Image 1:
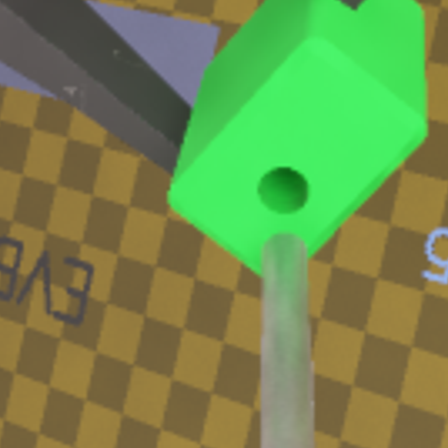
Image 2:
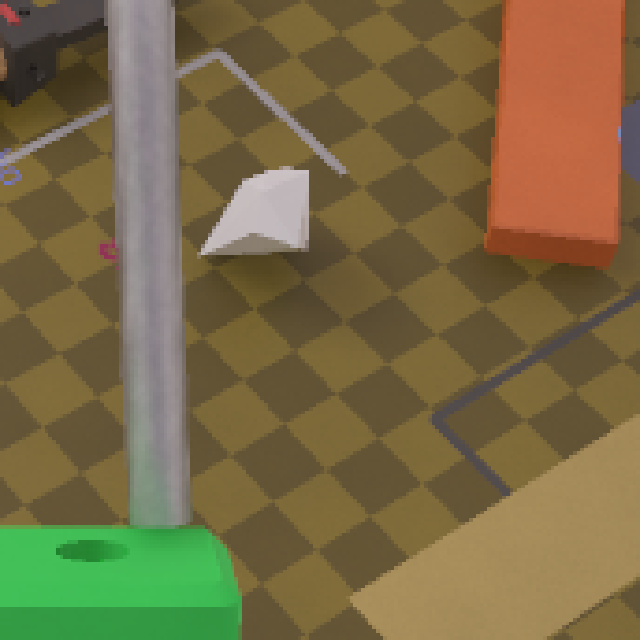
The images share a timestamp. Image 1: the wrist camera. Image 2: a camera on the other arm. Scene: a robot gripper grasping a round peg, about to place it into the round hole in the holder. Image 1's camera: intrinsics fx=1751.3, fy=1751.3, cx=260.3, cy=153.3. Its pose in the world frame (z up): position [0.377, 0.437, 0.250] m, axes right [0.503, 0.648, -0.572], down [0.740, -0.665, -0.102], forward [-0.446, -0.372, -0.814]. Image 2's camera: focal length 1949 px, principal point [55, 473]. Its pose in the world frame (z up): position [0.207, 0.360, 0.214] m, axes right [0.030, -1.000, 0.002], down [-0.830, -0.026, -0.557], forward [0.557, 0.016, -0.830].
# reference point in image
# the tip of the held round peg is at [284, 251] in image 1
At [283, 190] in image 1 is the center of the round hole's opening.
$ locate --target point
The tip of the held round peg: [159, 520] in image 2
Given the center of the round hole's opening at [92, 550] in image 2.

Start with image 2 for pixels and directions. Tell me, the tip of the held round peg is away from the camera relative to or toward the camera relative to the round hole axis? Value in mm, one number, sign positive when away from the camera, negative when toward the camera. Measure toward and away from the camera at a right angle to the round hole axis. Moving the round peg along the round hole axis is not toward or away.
5.1

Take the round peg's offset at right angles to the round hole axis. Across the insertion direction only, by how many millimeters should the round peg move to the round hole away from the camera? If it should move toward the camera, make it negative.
-5.1 mm

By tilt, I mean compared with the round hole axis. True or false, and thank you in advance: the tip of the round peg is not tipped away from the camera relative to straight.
True

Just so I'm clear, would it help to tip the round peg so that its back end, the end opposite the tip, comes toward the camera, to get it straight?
Yes

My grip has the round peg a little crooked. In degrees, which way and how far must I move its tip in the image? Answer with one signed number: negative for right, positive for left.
3°
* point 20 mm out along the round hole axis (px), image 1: [271, 269]
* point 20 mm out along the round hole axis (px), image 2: [94, 305]
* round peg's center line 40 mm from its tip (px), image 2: [140, 28]
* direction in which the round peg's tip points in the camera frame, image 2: [0.05, 0.98, 0.19]
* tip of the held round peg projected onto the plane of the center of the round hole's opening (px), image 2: [159, 534]
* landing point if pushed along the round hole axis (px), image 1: [285, 247]

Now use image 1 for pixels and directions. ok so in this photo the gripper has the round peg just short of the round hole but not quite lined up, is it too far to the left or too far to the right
too far to the right

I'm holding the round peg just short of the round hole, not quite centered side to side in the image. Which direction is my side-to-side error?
Rightward.
